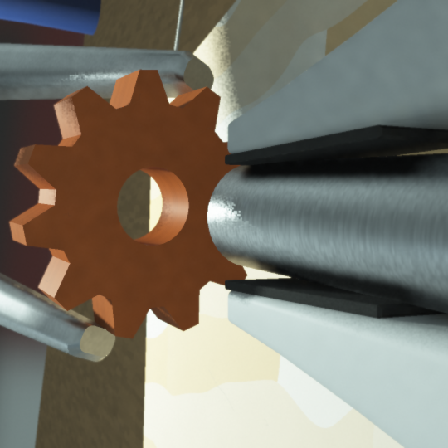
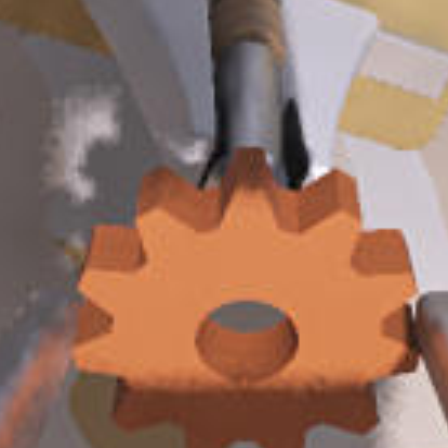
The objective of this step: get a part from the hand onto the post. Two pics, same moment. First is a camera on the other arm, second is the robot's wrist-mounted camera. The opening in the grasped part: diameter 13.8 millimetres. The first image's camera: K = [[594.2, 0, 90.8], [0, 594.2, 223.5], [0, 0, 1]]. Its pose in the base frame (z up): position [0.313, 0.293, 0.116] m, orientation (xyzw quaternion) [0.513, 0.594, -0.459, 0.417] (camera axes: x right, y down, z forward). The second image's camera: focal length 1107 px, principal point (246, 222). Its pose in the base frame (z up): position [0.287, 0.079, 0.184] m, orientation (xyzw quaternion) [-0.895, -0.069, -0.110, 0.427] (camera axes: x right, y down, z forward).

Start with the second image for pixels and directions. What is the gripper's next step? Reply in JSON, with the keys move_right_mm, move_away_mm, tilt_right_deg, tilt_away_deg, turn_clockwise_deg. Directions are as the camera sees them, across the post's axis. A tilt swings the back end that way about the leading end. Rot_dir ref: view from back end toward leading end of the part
{"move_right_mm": 0.1, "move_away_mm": 0.0, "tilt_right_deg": 0, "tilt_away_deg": 0, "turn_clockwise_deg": 0}
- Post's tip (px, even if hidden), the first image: (244, 214)
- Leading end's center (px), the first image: (153, 206)
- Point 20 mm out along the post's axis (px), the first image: (173, 208)
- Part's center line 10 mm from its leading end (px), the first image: (131, 204)
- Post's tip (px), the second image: (247, 192)
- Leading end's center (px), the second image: (246, 294)
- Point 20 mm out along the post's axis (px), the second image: (247, 263)
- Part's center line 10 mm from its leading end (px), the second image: (246, 338)
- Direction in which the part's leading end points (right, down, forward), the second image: [0.00, -0.54, 0.84]
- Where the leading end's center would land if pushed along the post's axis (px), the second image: (246, 192)
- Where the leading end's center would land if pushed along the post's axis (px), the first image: (244, 214)
